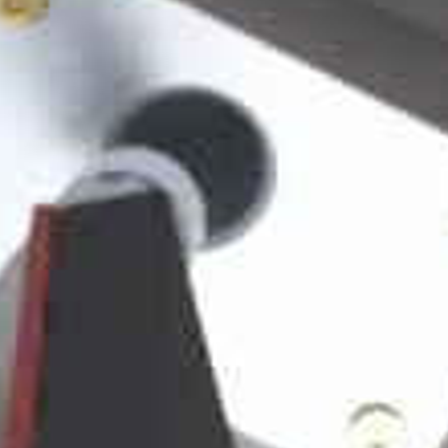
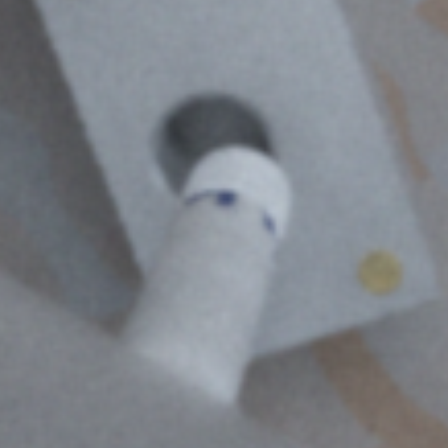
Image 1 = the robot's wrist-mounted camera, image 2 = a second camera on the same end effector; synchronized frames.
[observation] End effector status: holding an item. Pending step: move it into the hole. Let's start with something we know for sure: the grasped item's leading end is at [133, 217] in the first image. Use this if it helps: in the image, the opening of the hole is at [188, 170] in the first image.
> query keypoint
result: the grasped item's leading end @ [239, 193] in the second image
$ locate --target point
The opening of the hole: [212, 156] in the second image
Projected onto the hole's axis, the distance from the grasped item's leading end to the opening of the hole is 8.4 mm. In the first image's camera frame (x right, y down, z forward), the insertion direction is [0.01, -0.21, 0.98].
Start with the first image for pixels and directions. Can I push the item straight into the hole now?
No. Swing the item's back end 4.0 deg right and 9.9 deg to the far side, pivoting on its leading end. Move the item 3.8 mm right and 1.4 mm to the near side. Then slide it straight in.
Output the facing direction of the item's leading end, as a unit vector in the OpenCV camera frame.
[0.05, -0.03, 1.00]
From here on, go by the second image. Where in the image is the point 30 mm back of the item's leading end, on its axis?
[192, 326]
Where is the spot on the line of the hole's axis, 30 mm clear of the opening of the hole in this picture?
[189, 229]
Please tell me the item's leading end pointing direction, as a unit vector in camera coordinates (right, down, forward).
[0.20, -0.44, 0.88]
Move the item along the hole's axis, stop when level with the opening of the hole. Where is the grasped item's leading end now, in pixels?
[243, 174]
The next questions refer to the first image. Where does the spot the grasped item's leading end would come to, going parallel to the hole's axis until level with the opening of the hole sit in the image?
[139, 179]
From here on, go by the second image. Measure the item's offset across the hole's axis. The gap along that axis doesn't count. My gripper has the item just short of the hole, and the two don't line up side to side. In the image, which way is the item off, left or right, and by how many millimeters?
Right, 3.5 mm
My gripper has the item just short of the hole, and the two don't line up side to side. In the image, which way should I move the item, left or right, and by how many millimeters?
Left, 3.5 mm
